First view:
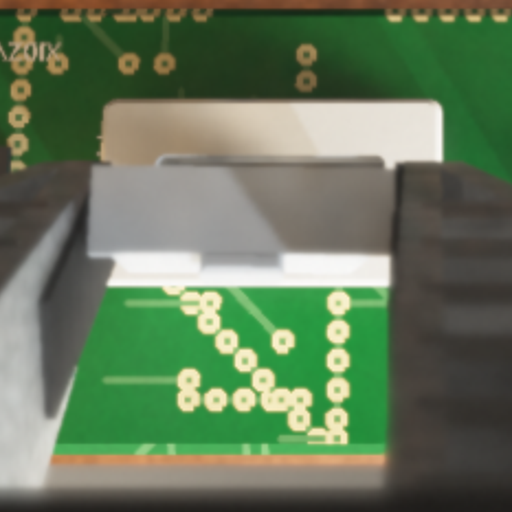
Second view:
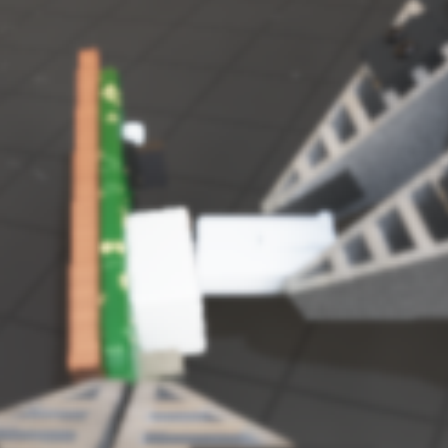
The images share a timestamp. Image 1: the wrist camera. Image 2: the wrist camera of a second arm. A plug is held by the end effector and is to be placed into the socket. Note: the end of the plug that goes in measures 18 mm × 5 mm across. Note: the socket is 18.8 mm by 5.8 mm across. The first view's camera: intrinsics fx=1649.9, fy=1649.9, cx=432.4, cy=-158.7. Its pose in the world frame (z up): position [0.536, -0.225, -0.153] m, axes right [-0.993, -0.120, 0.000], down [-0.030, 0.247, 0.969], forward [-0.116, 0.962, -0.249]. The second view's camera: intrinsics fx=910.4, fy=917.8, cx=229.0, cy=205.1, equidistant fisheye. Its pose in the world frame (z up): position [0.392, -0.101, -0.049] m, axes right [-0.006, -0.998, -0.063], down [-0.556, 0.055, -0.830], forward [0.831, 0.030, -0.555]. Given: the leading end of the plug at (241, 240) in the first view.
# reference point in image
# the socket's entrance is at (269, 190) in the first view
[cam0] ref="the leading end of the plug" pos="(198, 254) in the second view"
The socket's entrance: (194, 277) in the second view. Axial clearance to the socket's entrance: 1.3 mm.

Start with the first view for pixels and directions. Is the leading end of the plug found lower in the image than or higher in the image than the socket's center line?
Lower
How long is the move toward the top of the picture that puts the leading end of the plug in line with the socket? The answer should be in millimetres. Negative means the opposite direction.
+3.9
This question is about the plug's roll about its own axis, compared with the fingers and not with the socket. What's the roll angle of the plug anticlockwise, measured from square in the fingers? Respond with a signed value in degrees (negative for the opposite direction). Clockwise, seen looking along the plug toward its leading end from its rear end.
0
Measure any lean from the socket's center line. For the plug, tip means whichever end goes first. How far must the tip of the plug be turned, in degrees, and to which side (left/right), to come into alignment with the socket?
7 degrees, right
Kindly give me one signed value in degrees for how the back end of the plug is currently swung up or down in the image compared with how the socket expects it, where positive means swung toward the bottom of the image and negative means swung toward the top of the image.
-3°
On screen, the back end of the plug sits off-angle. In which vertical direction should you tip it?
Down
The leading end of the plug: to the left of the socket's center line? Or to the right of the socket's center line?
Left
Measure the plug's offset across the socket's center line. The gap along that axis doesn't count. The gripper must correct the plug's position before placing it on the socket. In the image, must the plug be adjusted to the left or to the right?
To the right
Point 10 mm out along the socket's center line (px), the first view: (257, 184)
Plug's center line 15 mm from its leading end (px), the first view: (242, 225)
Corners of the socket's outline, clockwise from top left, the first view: (155, 154), (385, 154), (385, 227), (152, 227)
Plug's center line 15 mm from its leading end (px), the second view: (274, 253)
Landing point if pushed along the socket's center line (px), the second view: (191, 255)
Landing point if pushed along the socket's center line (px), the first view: (243, 240)
